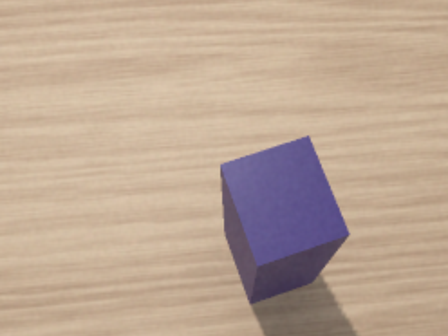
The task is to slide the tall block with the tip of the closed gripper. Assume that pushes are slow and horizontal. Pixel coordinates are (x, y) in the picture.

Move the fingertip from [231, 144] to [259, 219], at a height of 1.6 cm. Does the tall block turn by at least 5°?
No
